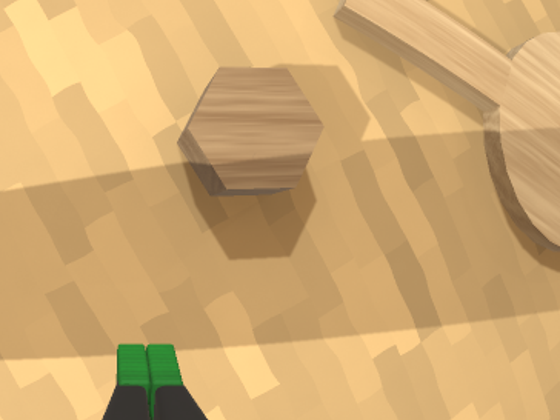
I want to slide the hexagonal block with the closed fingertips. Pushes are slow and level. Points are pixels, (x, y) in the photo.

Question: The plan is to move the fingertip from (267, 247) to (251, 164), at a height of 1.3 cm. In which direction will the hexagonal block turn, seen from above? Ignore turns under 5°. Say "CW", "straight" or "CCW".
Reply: straight
